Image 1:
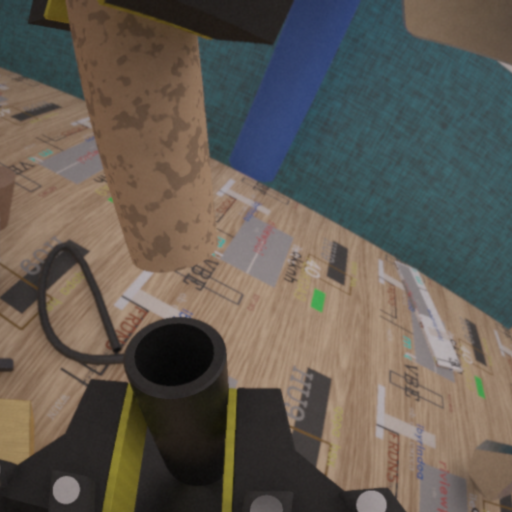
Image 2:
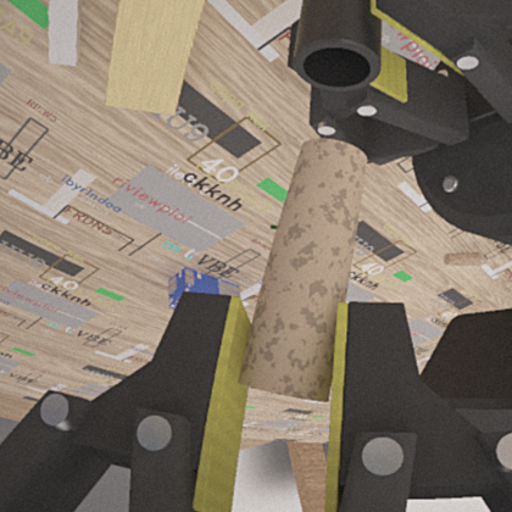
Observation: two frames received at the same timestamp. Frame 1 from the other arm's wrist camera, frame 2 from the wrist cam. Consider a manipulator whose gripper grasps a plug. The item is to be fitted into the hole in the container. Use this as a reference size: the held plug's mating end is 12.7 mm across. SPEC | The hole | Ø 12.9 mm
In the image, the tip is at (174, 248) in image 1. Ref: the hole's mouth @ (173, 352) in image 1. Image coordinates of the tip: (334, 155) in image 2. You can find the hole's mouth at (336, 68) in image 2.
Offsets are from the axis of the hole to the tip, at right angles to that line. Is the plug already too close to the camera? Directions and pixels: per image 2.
Yes
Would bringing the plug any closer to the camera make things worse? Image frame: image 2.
Yes
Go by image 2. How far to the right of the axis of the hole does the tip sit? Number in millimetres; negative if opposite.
1
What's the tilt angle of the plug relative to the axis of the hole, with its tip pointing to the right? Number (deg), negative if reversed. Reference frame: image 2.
8
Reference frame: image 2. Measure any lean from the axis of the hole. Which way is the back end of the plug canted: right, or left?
It's canted left.
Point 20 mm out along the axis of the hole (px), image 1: (153, 250)
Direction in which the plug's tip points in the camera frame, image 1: [0.09, 0.82, 0.56]
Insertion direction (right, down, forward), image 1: [-0.01, 0.76, 0.65]
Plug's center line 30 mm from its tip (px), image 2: (294, 335)
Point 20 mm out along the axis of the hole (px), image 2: (329, 163)
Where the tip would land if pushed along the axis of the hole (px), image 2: (340, 60)
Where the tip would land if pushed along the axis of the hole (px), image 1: (189, 347)
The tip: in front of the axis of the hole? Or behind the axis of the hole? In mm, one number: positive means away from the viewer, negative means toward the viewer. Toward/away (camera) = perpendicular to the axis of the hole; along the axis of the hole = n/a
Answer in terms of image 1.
0
